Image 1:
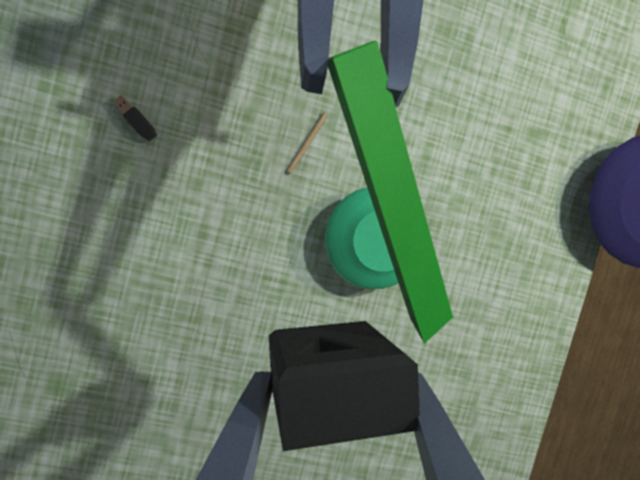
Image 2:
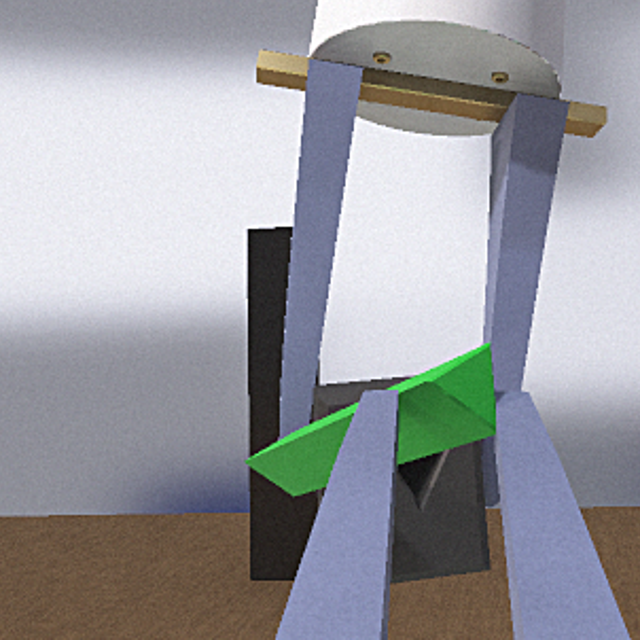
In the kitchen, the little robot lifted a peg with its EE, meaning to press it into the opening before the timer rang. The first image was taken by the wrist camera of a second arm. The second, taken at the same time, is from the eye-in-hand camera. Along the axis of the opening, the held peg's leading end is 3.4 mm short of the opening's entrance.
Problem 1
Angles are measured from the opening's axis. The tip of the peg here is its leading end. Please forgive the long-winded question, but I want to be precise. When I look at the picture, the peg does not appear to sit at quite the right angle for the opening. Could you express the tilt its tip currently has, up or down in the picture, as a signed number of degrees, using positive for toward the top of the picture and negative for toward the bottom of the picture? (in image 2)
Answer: -17°
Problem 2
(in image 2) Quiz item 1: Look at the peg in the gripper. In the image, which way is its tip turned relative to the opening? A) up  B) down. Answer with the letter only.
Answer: B
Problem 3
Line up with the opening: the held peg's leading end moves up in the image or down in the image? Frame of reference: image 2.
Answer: down
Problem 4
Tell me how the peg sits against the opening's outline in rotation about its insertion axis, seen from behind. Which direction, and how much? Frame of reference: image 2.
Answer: Counterclockwise, 22 degrees
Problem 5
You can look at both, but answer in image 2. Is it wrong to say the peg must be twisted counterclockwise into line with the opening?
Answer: Yes
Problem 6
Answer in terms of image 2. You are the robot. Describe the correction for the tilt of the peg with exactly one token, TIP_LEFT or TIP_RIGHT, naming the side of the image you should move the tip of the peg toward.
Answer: TIP_RIGHT
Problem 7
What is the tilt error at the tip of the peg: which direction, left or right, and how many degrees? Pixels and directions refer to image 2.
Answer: Left, 19°
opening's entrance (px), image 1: (325, 345)
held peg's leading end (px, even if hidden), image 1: (429, 327)
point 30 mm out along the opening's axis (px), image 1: (320, 247)
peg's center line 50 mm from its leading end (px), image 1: (384, 179)
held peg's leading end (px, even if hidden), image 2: (277, 463)
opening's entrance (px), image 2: (417, 461)
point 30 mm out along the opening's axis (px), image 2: (444, 491)
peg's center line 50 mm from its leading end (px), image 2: (377, 423)
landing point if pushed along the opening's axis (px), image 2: (276, 460)
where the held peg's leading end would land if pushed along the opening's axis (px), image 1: (429, 338)
